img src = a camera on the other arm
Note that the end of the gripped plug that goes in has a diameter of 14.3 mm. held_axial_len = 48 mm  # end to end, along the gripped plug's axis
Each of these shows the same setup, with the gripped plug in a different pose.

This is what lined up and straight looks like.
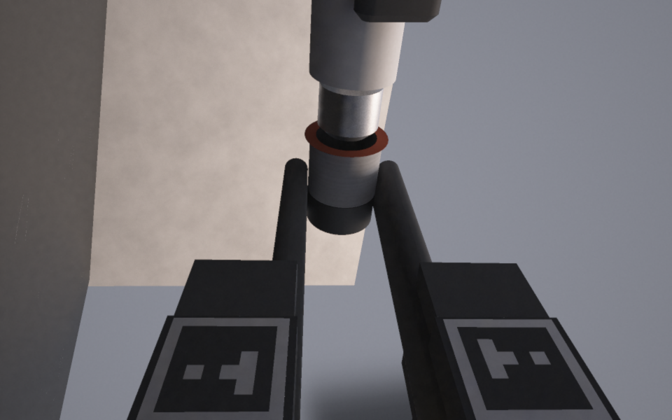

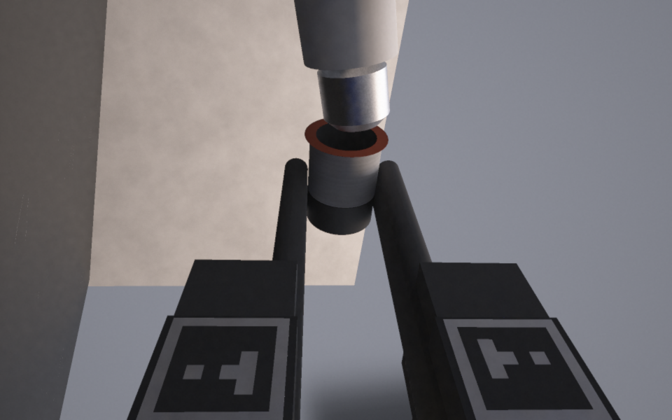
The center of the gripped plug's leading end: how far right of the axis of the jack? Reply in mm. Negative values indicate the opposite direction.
2.2
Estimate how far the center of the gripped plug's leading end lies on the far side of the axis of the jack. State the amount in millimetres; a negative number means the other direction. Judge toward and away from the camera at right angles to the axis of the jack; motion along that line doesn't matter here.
-6.5
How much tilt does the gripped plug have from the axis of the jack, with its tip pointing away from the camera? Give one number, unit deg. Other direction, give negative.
-5
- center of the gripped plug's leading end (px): (357,123)
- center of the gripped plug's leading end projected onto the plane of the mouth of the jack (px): (354,150)
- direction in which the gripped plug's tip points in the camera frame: [0.12, 0.85, 0.51]
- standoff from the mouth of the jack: 6.7 mm

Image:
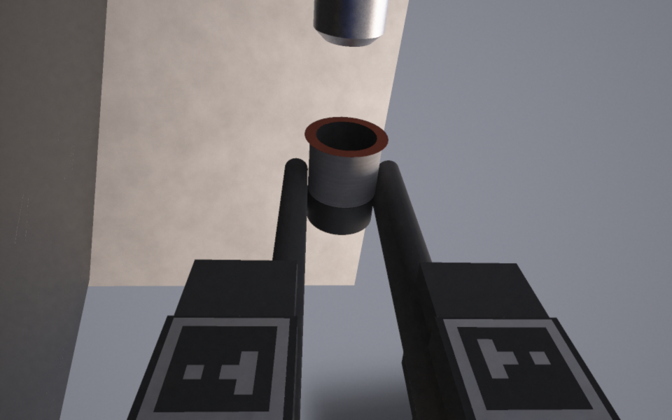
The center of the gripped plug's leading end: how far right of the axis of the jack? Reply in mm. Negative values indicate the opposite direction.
-1.6
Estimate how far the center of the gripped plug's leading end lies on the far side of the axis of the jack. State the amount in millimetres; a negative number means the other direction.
-3.0
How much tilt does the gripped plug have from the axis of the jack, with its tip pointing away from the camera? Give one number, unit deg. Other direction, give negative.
0
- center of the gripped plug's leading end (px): (348,38)
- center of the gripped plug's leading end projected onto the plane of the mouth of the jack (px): (339,140)
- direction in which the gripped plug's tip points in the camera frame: [-0.07, 0.79, 0.61]
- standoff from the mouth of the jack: 23.2 mm

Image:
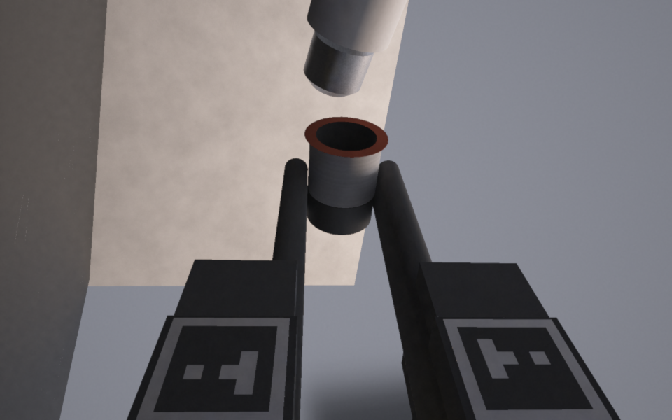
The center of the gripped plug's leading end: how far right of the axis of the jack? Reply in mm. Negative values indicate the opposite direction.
-5.0
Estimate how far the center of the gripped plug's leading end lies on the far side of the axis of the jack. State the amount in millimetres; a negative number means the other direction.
8.4
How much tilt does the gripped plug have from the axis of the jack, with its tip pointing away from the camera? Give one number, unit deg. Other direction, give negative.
6
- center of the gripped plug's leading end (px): (329,85)
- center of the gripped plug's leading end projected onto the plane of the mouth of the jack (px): (327,118)
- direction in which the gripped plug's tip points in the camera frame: [-0.30, 0.69, 0.66]
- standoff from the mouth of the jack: 8.7 mm
